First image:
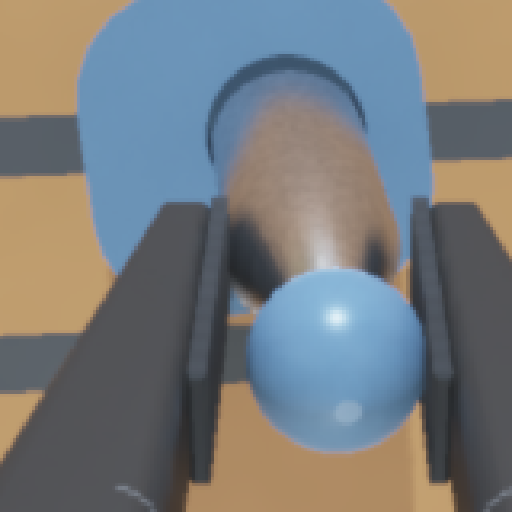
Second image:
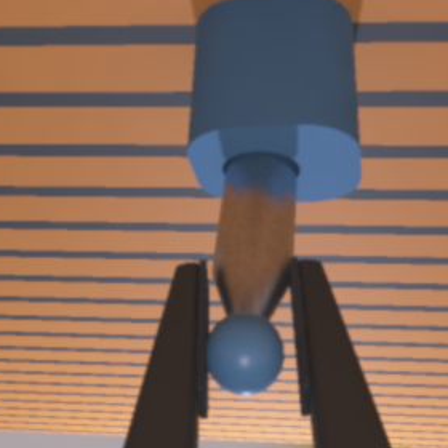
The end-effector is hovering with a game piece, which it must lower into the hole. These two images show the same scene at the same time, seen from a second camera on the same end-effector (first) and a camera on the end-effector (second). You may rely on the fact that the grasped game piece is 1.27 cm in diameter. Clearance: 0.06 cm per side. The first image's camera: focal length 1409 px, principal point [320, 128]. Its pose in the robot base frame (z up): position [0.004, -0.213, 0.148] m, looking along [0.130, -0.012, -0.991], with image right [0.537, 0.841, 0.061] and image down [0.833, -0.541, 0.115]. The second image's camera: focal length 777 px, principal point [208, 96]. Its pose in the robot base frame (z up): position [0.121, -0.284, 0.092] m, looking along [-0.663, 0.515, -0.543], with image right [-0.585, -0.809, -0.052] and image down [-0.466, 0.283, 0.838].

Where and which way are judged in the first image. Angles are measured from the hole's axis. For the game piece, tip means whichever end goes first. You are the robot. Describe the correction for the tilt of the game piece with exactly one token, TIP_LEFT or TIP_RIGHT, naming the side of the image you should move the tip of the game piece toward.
TIP_RIGHT

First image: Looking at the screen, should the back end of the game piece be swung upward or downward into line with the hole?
upward

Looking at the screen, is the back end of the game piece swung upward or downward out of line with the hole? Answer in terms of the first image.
downward
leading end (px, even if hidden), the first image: [287, 138]
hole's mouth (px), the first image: [286, 135]
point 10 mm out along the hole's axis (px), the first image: [291, 150]
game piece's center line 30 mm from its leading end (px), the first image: [329, 325]
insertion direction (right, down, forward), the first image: [-0.06, -0.12, 0.99]
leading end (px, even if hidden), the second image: [260, 180]
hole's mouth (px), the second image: [261, 170]
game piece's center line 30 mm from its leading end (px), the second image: [246, 328]
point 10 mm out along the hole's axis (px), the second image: [260, 222]
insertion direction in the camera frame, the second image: [0.05, -0.84, 0.54]
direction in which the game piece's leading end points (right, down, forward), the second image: [0.12, -0.64, 0.76]
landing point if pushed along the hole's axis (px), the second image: [261, 170]
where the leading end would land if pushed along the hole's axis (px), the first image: [286, 135]

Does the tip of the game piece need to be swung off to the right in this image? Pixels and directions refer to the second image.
No.

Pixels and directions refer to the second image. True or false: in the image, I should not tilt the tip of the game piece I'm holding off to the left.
False
